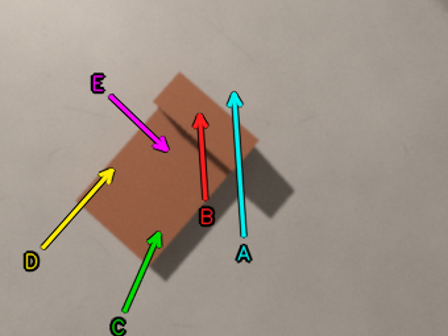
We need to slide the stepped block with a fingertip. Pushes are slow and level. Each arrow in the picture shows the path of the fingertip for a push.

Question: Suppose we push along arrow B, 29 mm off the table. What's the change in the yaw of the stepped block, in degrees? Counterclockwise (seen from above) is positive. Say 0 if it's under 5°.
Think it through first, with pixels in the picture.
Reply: The push goes from (205, 198) to (199, 115).
In the picture, it goes mostly up.
The center of mass is at (177, 159).
The push's line passes right of the center of mass.
Pushing up, right of the center of mass, turns it counterclockwise.
Answer: 25
